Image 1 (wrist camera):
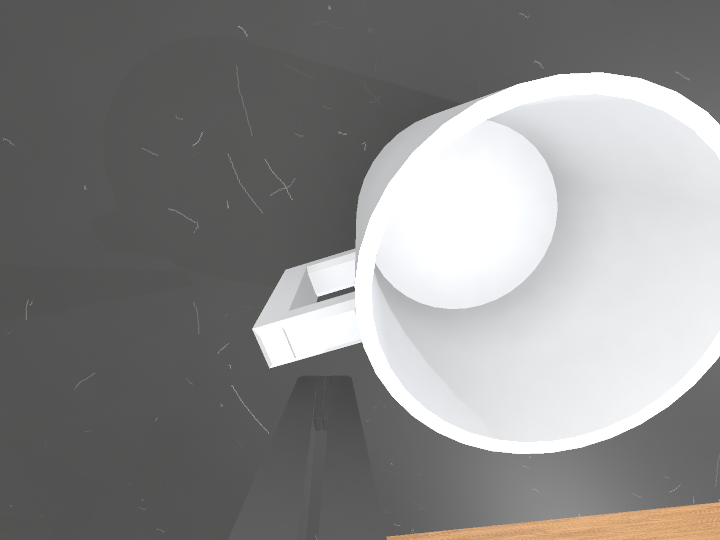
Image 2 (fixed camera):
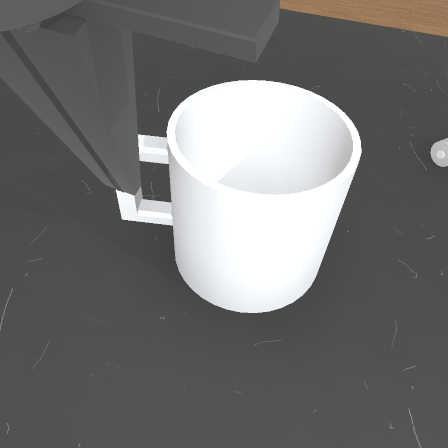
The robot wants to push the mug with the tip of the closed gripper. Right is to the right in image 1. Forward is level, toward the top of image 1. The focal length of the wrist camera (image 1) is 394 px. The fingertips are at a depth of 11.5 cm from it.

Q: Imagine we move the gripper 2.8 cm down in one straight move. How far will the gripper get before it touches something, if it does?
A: All the way

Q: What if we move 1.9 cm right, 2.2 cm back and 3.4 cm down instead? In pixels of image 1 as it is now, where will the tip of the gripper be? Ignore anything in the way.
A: (383, 378)

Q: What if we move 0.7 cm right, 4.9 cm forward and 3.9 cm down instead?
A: (352, 196)

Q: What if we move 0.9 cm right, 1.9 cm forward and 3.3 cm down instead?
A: (357, 281)

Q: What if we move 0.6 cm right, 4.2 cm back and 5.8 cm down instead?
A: (350, 386)
